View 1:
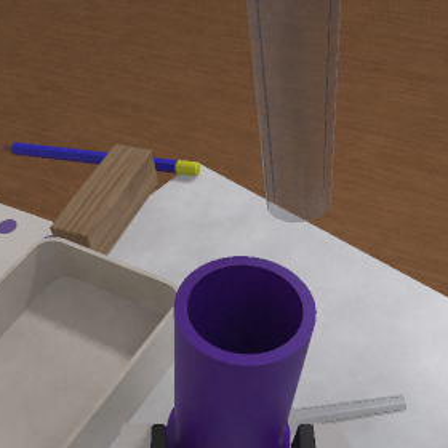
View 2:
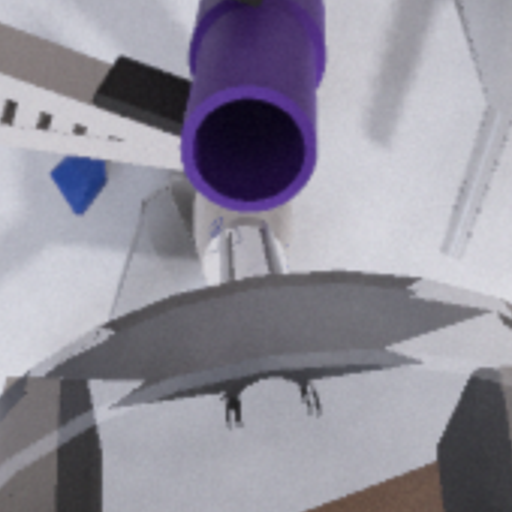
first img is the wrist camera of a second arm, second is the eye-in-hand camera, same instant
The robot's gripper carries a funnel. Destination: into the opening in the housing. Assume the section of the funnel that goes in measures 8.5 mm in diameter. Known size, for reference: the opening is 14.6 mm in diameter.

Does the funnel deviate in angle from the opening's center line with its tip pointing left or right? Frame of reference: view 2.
left

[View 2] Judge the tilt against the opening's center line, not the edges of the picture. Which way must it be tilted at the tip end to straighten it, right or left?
right

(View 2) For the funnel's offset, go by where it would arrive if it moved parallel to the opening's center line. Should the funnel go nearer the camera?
Yes

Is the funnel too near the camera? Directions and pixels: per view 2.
No

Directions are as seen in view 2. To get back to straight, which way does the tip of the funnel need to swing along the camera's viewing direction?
Toward the camera

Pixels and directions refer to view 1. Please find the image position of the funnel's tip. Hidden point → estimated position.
x=298, y=201

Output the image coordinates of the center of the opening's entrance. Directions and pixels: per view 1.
x=244, y=307

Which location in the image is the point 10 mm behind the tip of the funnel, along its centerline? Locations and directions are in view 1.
x=296, y=116

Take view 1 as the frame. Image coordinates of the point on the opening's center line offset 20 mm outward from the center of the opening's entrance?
x=262, y=176

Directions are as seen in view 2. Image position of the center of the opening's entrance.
x=248, y=151

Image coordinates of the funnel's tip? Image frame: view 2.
x=246, y=242

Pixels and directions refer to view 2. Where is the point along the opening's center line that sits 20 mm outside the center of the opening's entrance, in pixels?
x=241, y=226

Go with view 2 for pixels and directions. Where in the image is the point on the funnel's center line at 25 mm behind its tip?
x=260, y=330

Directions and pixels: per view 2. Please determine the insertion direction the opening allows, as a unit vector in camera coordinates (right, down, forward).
[0.08, -0.56, 0.83]

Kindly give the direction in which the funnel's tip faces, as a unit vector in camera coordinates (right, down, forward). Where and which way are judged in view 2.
[-0.01, -0.43, 0.90]

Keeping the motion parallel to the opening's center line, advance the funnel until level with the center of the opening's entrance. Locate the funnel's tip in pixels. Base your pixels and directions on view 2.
x=251, y=185

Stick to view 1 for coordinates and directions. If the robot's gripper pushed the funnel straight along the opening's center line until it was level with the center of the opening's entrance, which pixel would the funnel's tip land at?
x=279, y=295
